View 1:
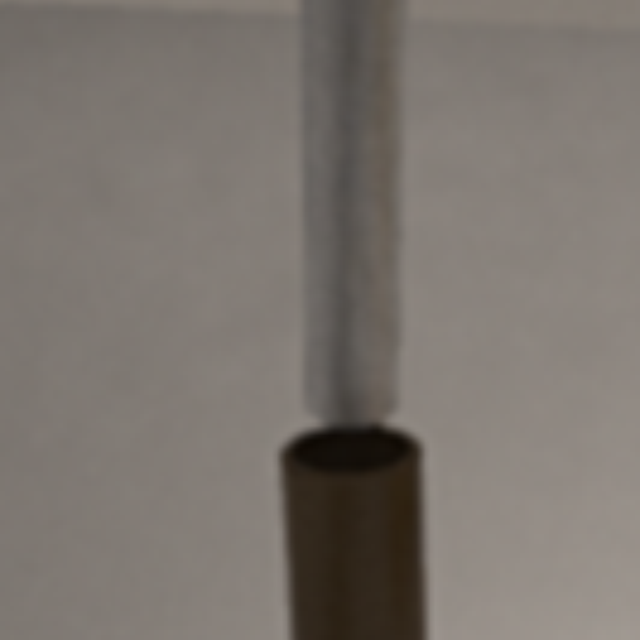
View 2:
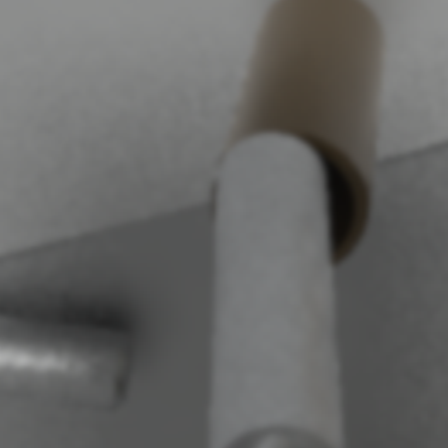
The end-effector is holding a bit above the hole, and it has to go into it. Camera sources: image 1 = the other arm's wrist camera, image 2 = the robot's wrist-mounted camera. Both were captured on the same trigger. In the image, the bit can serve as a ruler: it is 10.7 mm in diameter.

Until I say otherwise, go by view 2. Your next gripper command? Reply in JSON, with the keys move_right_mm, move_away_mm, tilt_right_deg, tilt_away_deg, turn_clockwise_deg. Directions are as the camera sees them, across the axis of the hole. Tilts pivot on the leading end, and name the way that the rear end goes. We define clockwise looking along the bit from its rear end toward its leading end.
{"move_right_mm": 2.5, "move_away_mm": 4.0, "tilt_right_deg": -6, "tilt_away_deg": -5, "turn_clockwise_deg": 0}
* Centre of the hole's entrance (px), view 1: (351, 449)
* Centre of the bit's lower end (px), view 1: (351, 410)
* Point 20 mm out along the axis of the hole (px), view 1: (343, 276)
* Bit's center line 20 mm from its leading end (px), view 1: (352, 247)
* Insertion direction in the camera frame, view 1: [0.02, 0.93, 0.36]
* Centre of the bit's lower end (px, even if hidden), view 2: (270, 176)
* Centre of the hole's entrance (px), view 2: (290, 207)
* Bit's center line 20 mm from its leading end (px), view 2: (273, 280)
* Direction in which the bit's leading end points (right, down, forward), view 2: [-0.09, -0.44, 0.89]
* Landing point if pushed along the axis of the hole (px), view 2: (272, 166)
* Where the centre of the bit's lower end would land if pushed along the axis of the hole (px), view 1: (352, 432)
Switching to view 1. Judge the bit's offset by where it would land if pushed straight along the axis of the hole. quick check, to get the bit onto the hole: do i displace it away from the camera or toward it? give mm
toward the camera, 4.7 mm
